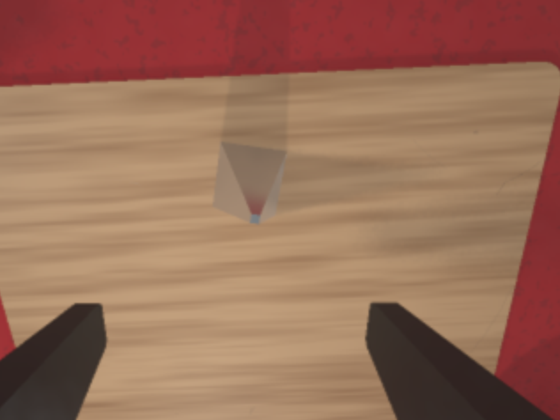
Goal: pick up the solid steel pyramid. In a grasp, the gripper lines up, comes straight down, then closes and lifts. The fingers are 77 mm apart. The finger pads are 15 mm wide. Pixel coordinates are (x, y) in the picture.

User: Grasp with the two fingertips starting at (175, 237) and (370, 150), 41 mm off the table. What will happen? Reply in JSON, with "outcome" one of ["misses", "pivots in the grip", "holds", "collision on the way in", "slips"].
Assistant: {"outcome": "holds"}
